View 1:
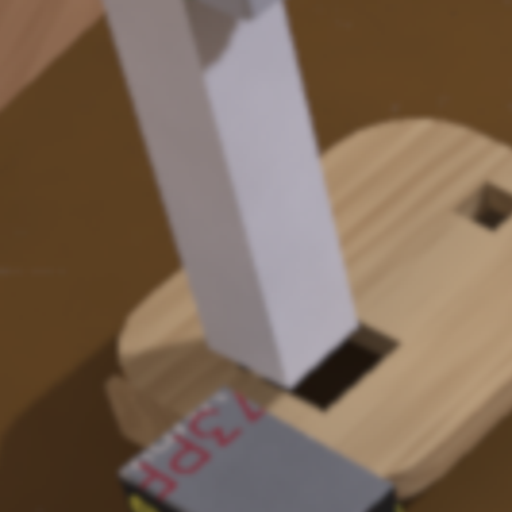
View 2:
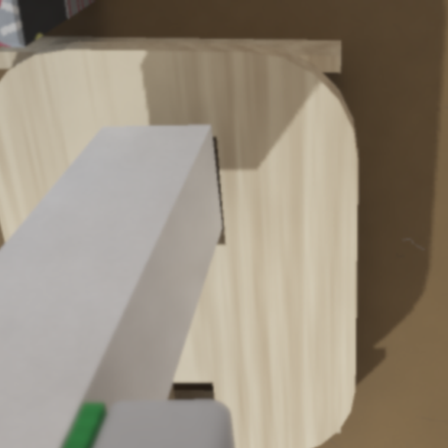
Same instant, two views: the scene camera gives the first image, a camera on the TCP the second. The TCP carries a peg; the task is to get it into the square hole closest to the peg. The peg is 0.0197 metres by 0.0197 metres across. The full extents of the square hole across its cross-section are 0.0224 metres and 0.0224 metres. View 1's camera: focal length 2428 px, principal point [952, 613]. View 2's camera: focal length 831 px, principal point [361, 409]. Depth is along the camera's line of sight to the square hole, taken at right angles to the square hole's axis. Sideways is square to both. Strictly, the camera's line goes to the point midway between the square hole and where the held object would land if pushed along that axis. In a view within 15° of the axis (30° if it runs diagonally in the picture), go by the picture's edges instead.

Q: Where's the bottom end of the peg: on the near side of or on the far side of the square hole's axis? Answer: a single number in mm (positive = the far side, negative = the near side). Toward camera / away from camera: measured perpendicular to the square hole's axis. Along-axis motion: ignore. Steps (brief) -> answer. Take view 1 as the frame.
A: View 1: tip at [283, 336], square hole at [320, 354]
View 2: tip at [164, 178], square hole at [165, 192]
Let g be the gap along the axis, d the offset away from view 1's camera, and s the offset to the right in view 1
s ≈ -5.7 mm
In view 1 it looks 4.7 mm out along the axis: 0.72 g + 0.69 d + 0.01 s = 4.7
In view 2 it looks -1.2 mm across the axis (right is positive): 0.99 d - 0.12 s = -1.2
Solving: g = 8.4 mm, d = -1.9 mm
So: -1.9
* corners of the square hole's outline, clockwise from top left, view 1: [236, 365], [315, 298], [403, 343], [324, 413]
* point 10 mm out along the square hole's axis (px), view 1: [310, 317]
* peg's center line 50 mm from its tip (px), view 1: [228, 130]
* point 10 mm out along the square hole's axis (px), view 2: [155, 210]
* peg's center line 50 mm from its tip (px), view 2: [99, 302]
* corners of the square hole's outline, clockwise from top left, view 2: [100, 134], [216, 136], [225, 244], [117, 243]
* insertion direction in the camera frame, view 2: [-0.01, -0.57, 0.82]
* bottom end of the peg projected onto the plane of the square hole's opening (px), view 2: [172, 164]
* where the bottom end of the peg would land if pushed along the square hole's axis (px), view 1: [291, 367]
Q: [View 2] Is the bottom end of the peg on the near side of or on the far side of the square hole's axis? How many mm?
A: near side, 5.9 mm
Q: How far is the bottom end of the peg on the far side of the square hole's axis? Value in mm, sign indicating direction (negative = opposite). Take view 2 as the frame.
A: -5.9
